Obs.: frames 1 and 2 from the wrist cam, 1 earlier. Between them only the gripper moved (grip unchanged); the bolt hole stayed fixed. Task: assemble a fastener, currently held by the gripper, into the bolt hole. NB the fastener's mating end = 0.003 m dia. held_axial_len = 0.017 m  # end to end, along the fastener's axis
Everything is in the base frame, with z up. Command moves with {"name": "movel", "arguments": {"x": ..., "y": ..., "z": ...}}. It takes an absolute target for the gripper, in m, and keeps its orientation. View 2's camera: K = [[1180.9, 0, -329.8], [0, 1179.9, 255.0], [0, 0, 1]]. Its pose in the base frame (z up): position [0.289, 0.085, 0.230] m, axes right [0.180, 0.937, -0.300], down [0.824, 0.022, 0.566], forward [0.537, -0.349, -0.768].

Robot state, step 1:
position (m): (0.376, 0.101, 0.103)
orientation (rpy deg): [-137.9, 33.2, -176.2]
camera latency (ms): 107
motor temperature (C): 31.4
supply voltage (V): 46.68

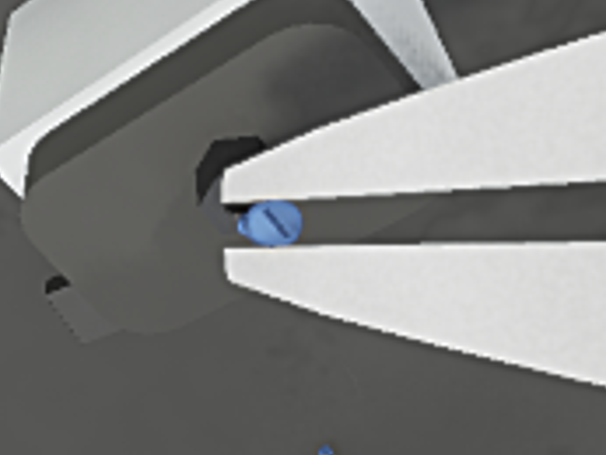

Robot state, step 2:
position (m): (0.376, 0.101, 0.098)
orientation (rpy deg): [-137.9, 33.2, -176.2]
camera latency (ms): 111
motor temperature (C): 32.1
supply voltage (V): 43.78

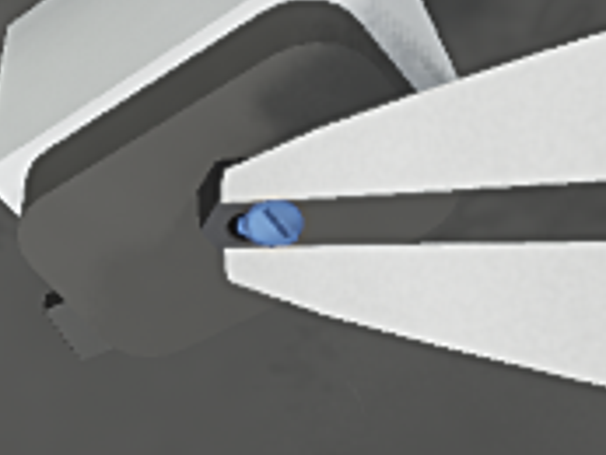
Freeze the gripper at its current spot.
{"name": "movel", "arguments": {"x": 0.376, "y": 0.101, "z": 0.098}}
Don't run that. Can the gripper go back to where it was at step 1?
{"name": "movel", "arguments": {"x": 0.376, "y": 0.101, "z": 0.103}}
